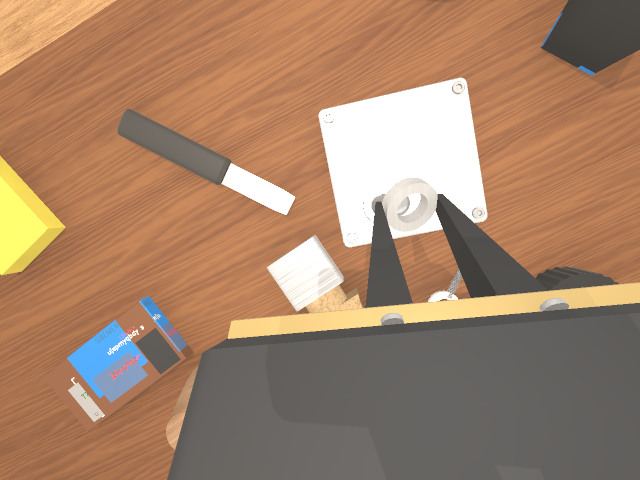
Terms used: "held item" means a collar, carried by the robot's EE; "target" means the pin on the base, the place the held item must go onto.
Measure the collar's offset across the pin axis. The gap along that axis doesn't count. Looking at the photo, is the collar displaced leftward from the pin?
No
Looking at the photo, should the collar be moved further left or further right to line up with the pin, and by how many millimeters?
Further left, 1.5 mm
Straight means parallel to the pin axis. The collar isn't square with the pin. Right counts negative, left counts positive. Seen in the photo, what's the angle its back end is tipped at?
-16.6°
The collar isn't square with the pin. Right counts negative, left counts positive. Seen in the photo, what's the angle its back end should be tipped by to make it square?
16.6°
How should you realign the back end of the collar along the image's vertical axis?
Tilt it up
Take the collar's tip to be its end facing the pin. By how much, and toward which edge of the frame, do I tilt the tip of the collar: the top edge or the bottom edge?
28.6° toward the bottom edge
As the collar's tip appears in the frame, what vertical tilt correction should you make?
Tip tilted down
